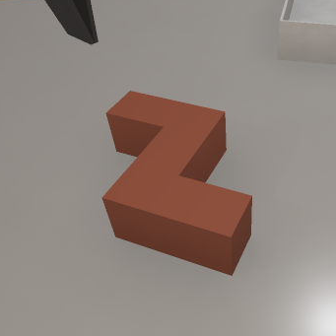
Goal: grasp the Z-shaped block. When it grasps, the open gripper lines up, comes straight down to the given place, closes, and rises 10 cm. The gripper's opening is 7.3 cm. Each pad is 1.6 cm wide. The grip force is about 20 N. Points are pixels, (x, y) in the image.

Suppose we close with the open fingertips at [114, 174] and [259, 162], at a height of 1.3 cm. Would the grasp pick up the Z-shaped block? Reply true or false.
true
